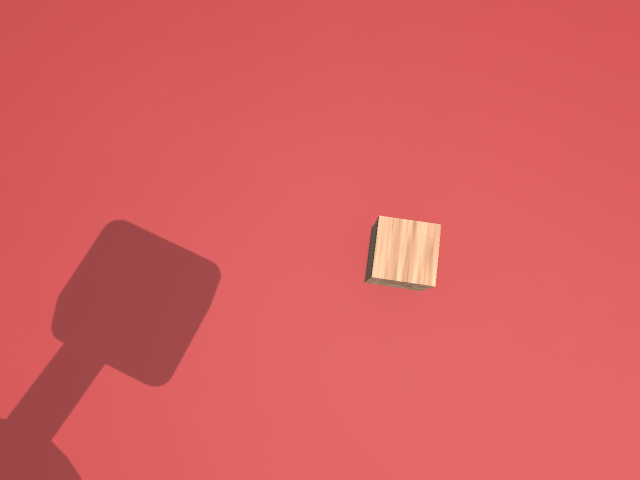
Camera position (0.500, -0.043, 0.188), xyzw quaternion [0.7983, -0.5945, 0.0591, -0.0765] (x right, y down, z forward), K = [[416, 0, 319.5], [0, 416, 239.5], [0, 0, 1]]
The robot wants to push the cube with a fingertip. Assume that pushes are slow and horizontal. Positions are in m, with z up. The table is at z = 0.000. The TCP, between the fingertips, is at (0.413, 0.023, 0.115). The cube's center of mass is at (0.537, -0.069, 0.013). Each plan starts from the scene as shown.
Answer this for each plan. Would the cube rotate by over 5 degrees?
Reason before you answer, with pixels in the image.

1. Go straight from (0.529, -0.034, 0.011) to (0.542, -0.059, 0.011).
Center of mass: (400, 255)
Path: (317, 250) to (380, 237)
Looking along the push, its line passes 0.010 m left of the center of mass.
Pushing on the left turns it clockwise.
Answer: Yes

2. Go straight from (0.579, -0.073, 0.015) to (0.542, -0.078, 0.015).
Center of mass: (400, 255)
Path: (435, 165) to (426, 247)
Looking along the push, its line passes 0.010 m left of the center of mass.
Pushing on the left turns it clockwise.
Answer: Yes

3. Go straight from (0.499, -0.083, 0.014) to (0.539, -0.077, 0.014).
Center of mass: (400, 255)
Path: (410, 352) to (420, 255)
Looking along the push, its line passes 0.008 m right of the center of mass.
Pushing on the right turns it counterclockwise.
Answer: Yes
